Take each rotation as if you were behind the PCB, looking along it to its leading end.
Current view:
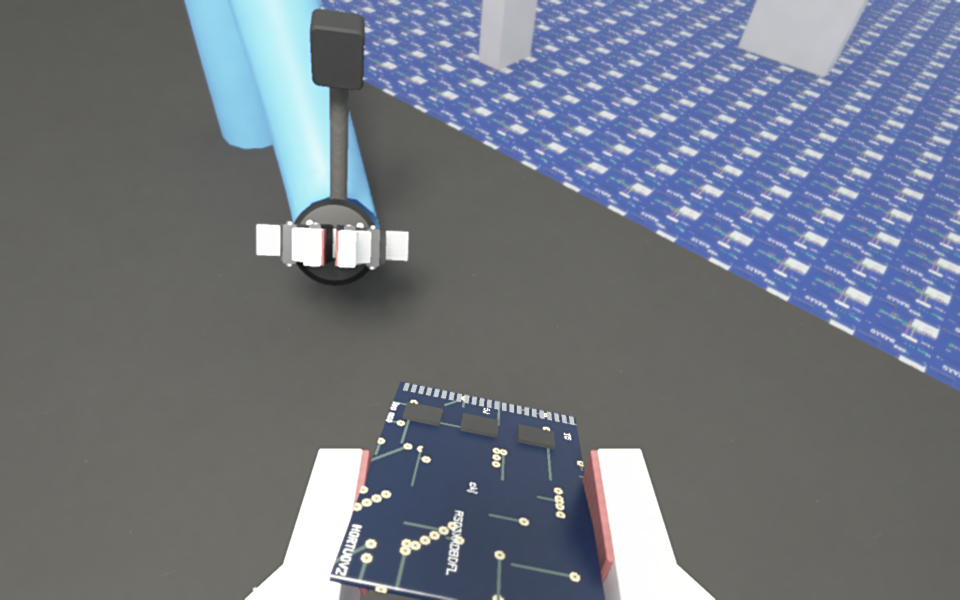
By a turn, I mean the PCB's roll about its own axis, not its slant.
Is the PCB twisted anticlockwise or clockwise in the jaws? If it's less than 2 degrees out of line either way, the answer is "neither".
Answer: clockwise

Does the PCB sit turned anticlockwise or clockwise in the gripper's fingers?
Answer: clockwise
